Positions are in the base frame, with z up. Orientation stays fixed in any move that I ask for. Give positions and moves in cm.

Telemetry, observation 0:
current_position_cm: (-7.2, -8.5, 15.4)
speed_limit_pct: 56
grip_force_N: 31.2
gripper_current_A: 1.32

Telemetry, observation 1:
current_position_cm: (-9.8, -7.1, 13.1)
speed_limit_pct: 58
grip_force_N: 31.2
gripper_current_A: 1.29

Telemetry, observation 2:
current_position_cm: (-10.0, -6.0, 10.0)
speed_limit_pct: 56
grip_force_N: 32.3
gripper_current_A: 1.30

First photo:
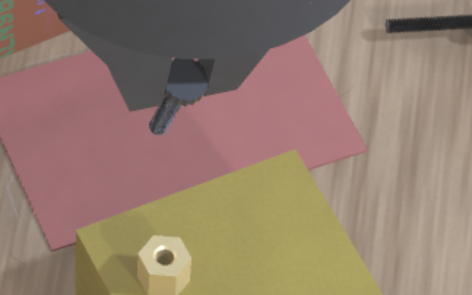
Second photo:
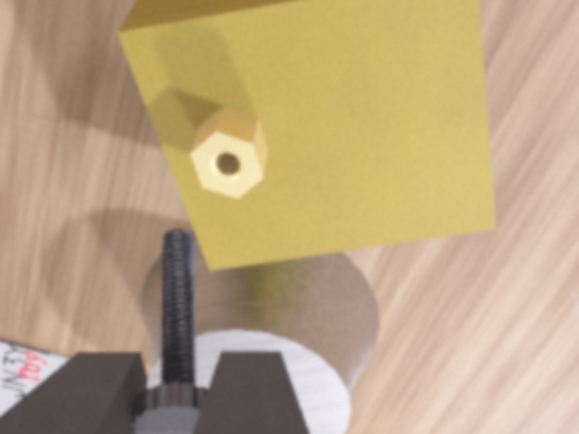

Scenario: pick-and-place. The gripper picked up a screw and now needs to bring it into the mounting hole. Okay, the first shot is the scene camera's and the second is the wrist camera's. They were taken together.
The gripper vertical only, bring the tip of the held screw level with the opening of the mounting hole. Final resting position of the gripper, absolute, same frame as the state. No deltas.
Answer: (-10.0, -6.0, 6.4)
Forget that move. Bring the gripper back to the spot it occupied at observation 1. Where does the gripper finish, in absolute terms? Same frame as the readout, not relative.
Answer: (-9.8, -7.1, 13.1)
